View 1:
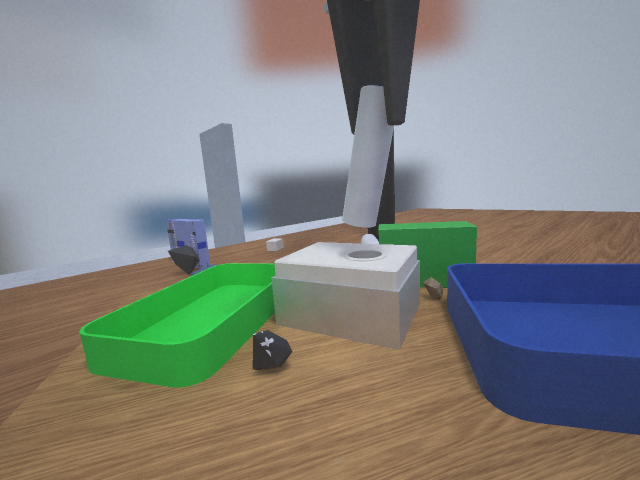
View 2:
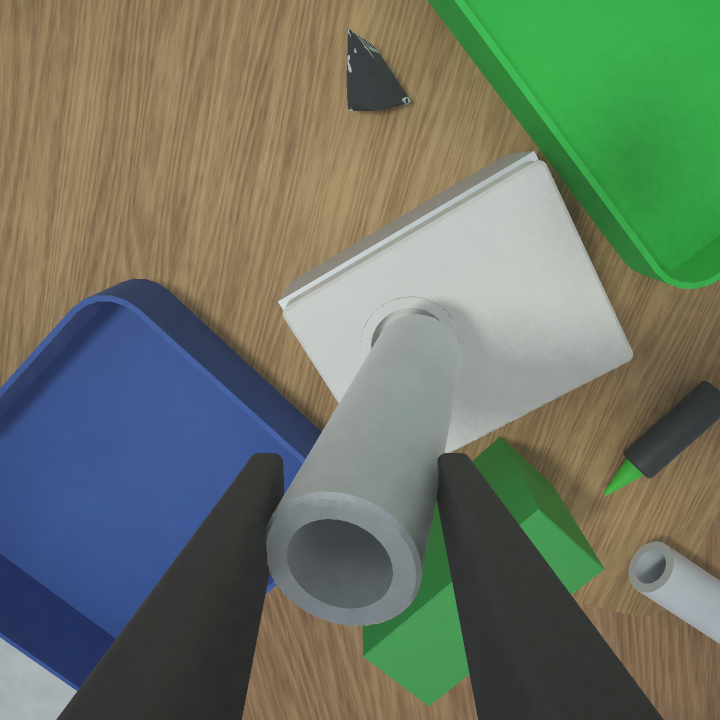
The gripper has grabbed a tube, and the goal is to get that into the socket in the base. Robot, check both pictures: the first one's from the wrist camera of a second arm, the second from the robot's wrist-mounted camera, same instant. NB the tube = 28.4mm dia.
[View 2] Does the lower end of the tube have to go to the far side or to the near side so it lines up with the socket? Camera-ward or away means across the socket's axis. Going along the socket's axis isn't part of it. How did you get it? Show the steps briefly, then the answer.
View 2: tip at [417, 356], socket at [409, 346]
View 1: tip at [358, 222], socket at [364, 254]
Let g be the gap along the axis, d the offset away from view 2's camera, and s the offset to the right in view 2
s ≈ 1.6 mm
In view 2 it looks 3.8 mm out along the axis: 0.29 g + 0.96 d - 0.01 s = 3.8
In view 1 it looks 27.0 mm out along the axis: 0.97 g + 0.2 d + 0.13 s = 27.0
Solving: g = 28.6 mm, d = -4.7 mm
Answer: Far side
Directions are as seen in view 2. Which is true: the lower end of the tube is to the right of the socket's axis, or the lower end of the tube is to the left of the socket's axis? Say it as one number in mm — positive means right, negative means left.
1.6
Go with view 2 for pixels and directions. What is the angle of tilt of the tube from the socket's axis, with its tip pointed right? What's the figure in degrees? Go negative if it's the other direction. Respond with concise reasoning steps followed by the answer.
Tip at [417, 356]
50 mm back along its center line: [390, 427]
If it were straight, that would be at [437, 416]
The difference has a component of 47.5 px left
At about 4.05 px/mm, that's 47.5 / 4.05 = 11.7 mm
Its tail end leans asin(11.7 / 50) = 14° that way, so its tip points right
Answer: 14
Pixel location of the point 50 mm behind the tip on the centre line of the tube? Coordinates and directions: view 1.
[368, 160]
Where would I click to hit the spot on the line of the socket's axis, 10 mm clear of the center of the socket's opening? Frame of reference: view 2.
[412, 353]
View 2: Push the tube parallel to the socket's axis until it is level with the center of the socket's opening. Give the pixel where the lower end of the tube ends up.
[410, 333]
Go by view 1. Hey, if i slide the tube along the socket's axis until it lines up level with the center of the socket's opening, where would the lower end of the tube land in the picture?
[360, 255]
